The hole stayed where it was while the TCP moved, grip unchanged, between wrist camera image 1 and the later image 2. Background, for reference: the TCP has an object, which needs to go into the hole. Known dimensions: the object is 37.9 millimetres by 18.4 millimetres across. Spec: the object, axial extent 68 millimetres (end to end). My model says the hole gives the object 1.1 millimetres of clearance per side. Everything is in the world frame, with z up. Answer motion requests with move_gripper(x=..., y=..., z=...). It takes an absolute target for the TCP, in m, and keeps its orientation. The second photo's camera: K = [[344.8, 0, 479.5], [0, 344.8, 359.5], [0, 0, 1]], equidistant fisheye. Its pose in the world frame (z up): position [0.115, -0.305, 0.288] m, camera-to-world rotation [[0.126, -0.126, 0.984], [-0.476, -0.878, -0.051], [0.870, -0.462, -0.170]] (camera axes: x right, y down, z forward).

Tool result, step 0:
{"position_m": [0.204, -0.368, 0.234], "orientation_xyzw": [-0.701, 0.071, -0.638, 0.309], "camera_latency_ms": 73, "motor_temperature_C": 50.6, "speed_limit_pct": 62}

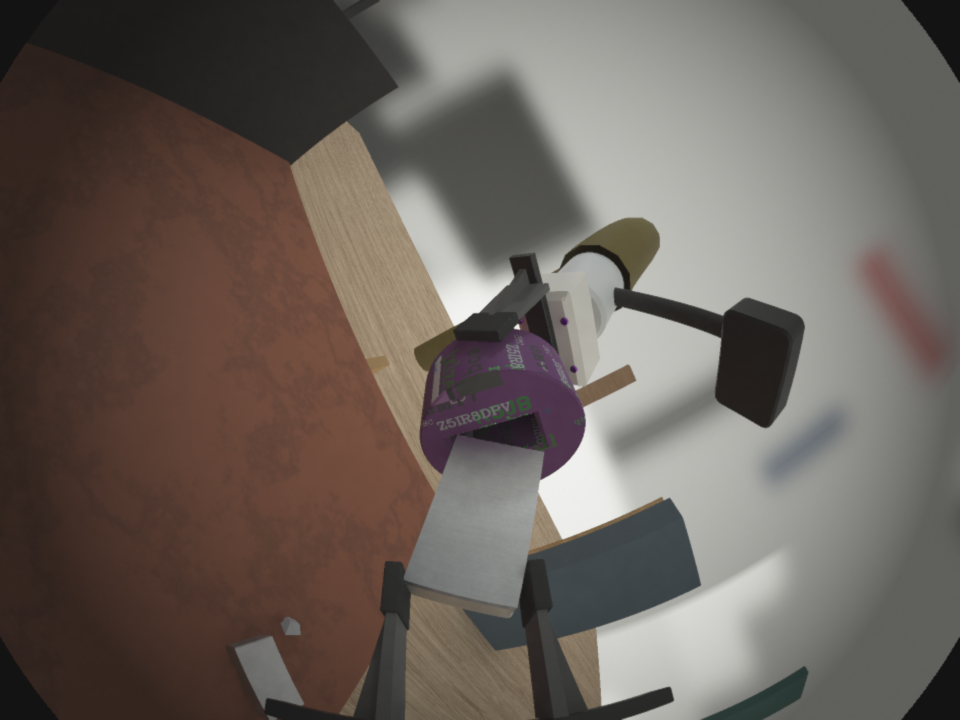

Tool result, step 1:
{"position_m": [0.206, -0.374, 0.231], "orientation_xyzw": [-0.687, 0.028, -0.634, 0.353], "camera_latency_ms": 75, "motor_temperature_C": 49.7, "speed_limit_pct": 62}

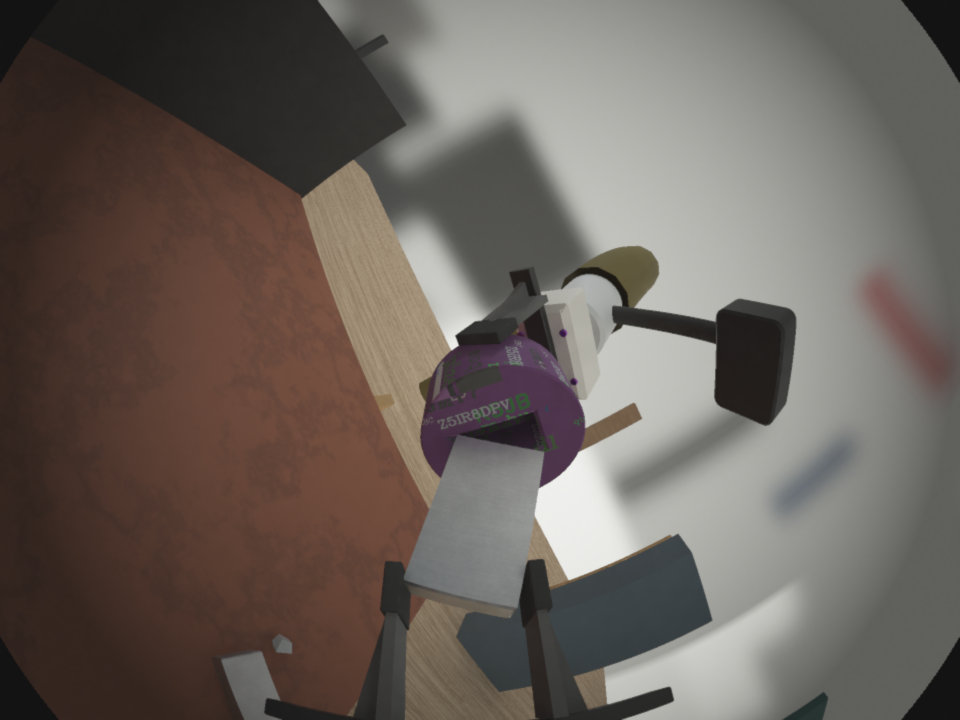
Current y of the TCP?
-0.374
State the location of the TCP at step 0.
[0.204, -0.368, 0.234]
